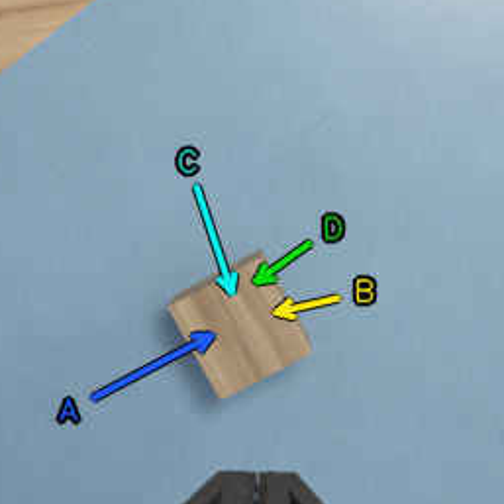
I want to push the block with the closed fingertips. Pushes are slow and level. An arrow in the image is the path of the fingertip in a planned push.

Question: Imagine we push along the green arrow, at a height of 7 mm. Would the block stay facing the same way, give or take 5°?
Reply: No
